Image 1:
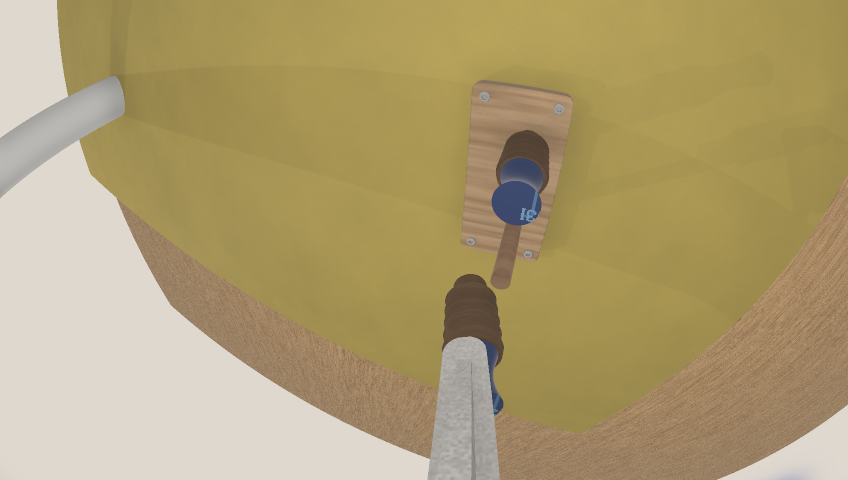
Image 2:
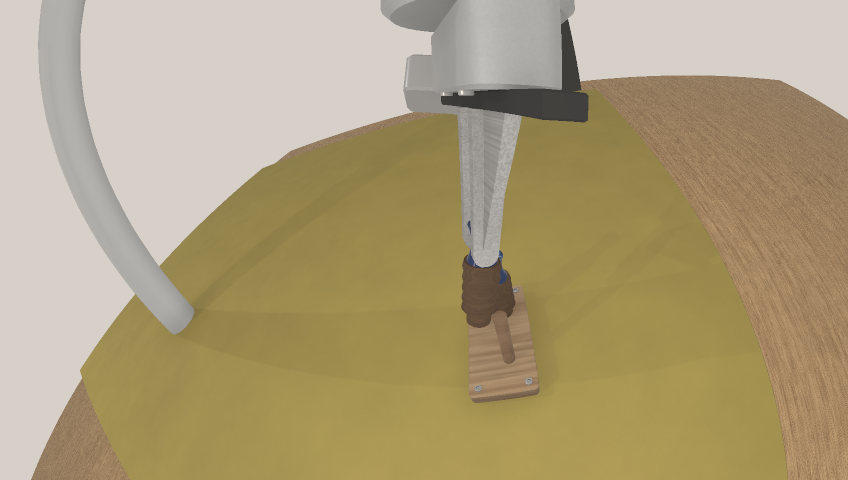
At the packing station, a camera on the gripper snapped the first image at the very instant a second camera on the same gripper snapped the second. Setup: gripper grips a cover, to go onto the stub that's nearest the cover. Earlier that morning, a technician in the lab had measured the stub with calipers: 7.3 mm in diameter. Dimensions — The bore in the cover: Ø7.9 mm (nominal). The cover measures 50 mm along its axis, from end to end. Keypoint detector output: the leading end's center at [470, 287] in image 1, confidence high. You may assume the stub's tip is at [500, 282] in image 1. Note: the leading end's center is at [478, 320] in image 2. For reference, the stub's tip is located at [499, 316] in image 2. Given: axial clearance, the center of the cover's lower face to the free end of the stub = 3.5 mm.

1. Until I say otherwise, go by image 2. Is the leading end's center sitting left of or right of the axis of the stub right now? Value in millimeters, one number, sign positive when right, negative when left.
-10

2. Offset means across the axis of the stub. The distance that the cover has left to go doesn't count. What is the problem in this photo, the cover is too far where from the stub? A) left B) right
A

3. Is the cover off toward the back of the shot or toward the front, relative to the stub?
Toward the front

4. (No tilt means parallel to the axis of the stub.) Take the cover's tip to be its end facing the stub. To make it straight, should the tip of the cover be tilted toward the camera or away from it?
The tip should be tilted 10° away from the camera.

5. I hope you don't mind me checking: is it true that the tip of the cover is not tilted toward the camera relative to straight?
No

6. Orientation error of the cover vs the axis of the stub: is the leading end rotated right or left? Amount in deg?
left, 16 degrees

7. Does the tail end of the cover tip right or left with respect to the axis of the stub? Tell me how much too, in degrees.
right, 16 degrees
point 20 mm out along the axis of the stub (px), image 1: [488, 325]
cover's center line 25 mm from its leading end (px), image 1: [472, 335]
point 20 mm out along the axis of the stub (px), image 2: [492, 289]
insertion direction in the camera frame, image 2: [0.31, 0.77, 0.56]
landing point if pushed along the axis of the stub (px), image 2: [479, 324]
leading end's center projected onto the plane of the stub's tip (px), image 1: [472, 281]
